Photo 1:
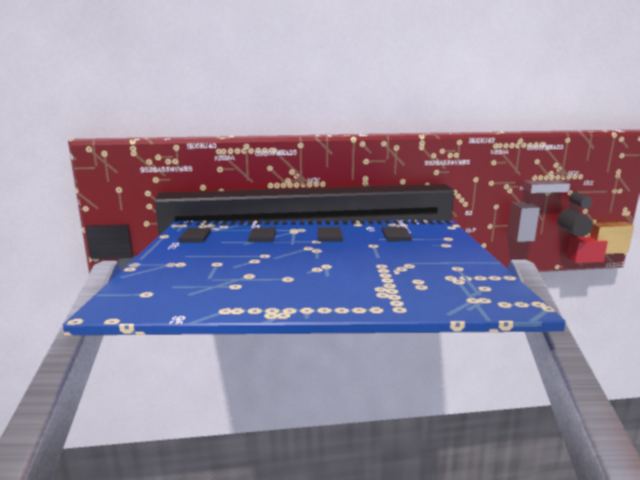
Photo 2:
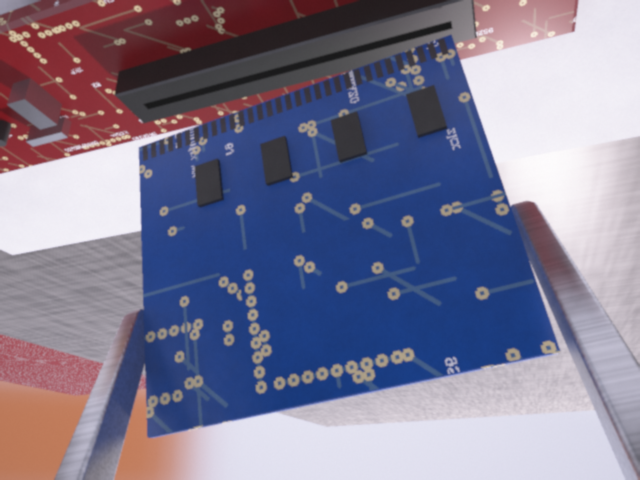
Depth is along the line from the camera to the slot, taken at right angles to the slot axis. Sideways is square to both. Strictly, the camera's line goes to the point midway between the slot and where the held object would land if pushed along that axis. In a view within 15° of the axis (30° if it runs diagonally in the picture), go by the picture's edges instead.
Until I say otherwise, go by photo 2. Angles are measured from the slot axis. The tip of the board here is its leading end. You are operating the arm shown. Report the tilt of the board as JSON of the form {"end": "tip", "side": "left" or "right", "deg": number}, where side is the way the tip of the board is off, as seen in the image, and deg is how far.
{"end": "tip", "side": "left", "deg": 8}
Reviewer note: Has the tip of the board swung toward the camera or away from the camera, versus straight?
The tip has swung 2° toward the camera.
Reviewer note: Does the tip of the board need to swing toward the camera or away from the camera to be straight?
The tip needs to swing 2° away from the camera.
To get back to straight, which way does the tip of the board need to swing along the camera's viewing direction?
Away from the camera
